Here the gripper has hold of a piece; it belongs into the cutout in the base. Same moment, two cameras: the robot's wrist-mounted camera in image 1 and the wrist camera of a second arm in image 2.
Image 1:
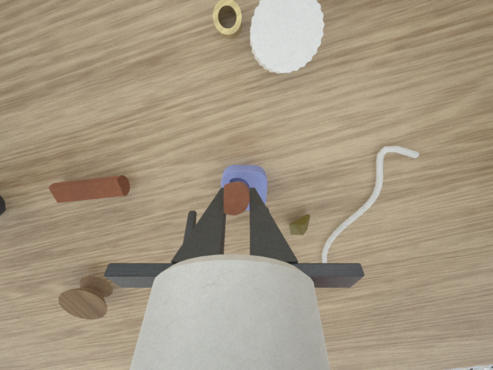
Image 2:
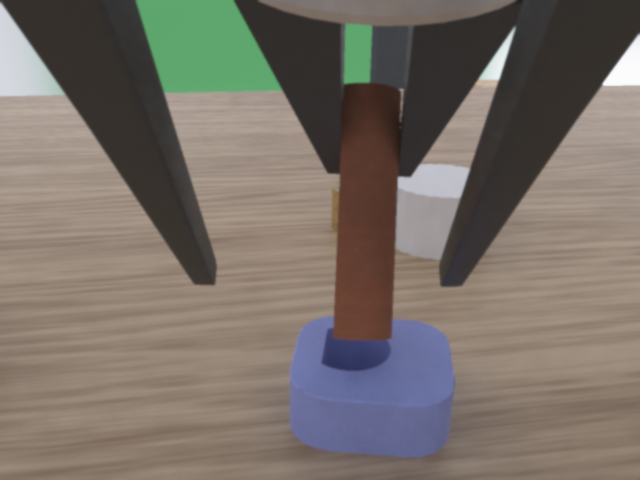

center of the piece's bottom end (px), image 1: (238, 192)
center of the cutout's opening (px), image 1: (237, 188)
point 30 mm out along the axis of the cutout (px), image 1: (235, 208)
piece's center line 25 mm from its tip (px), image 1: (236, 194)
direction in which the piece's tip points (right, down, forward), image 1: [0.01, -0.03, 1.00]
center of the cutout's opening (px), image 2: (349, 347)
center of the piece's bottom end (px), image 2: (355, 336)
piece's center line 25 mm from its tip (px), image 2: (359, 236)
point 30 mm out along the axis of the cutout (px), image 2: (354, 238)
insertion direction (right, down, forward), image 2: [-0.02, 0.92, 0.40]
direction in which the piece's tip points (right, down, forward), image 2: [-0.04, 1.00, -0.03]
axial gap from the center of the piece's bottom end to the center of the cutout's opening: 4.1 mm
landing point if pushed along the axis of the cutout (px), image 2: (354, 349)
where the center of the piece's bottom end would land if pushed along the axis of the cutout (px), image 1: (238, 189)
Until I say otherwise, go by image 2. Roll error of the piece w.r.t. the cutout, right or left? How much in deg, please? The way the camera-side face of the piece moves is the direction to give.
right, 1 degree
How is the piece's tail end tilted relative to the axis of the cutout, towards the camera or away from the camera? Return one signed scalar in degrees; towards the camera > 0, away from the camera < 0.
-25
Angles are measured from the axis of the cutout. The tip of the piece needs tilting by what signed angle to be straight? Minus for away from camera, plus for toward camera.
-25°
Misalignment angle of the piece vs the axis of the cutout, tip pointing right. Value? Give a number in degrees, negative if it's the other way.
0
